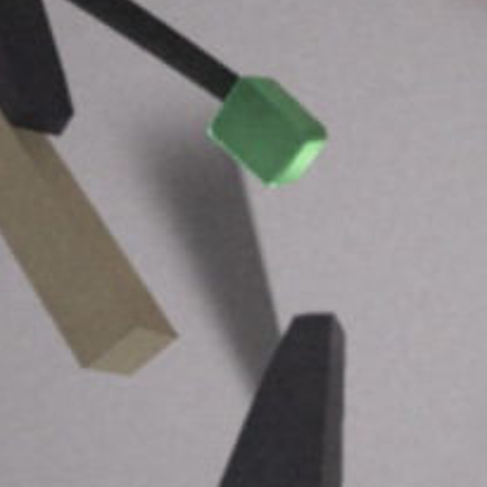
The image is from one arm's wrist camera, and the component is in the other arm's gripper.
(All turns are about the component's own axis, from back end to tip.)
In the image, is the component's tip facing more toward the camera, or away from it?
Toward
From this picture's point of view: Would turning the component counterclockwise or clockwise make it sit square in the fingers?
Counterclockwise
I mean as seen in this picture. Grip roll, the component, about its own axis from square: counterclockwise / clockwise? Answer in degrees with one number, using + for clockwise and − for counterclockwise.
+20.2
